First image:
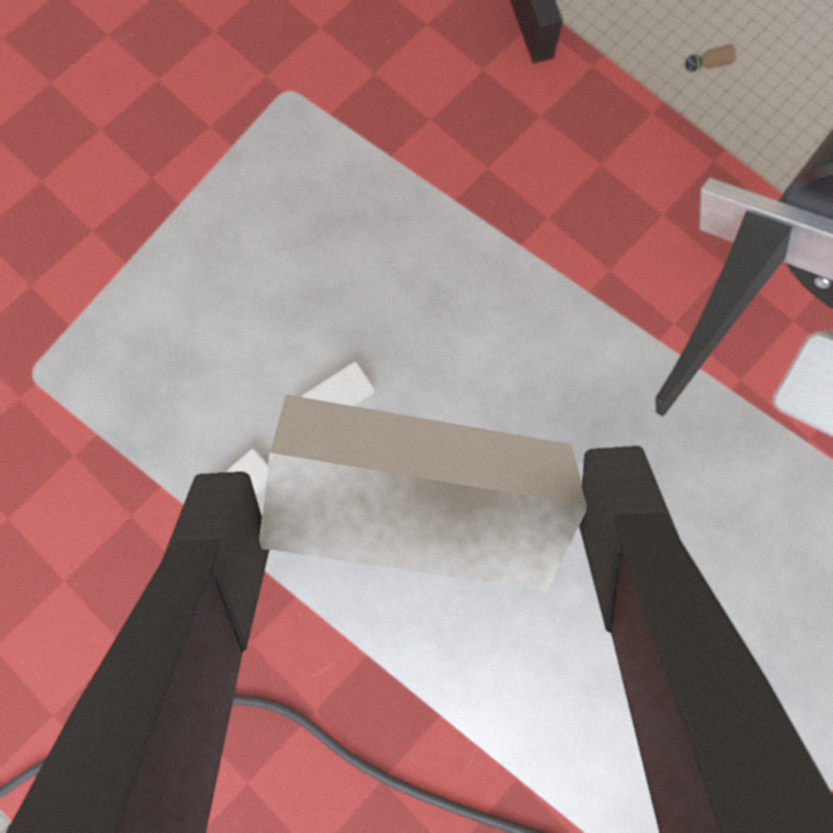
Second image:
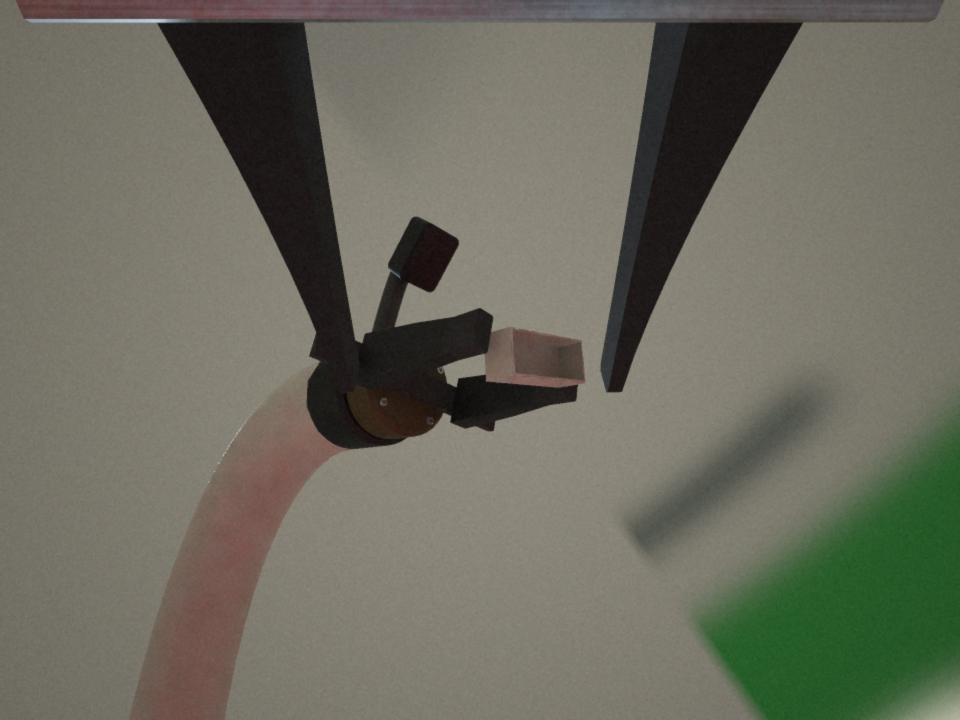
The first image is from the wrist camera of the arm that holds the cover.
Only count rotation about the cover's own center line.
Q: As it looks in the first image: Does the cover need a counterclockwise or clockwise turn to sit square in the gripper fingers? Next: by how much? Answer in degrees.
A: 17 degrees counterclockwise
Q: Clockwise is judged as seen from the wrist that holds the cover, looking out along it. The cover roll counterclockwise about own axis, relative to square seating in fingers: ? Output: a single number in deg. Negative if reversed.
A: -17
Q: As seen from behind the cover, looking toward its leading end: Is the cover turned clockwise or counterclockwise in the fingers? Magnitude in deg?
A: 17 degrees clockwise
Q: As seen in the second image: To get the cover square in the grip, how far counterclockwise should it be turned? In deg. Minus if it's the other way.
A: -17
